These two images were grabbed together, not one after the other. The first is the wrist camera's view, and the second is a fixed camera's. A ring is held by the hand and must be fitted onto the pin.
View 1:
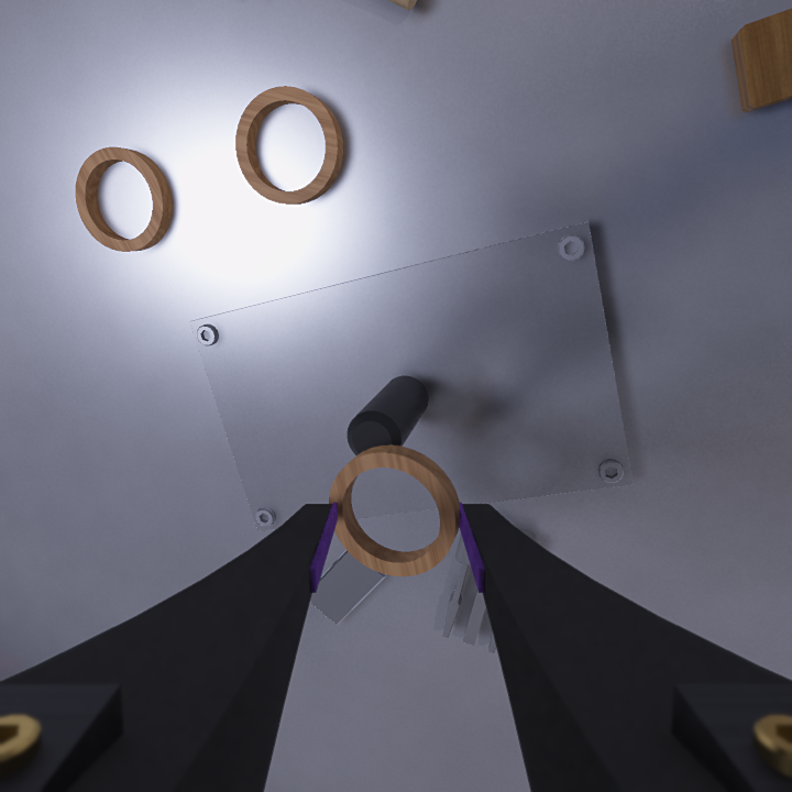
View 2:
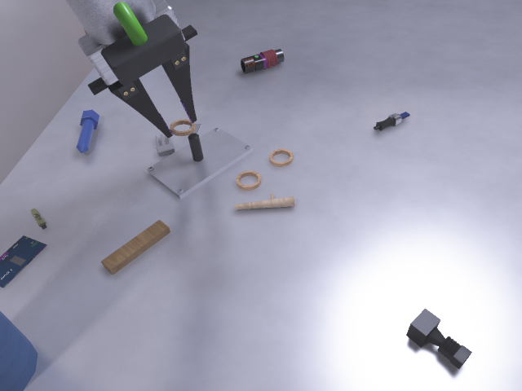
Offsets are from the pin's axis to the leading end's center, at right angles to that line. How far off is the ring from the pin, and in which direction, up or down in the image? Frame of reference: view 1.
14.9 mm down

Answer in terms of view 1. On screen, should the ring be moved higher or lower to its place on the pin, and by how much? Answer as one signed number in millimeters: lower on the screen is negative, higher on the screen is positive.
+14.9 mm

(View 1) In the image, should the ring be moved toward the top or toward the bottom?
Top

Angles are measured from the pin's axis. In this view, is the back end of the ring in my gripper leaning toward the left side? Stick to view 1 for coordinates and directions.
Yes

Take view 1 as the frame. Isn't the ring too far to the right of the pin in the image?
Yes
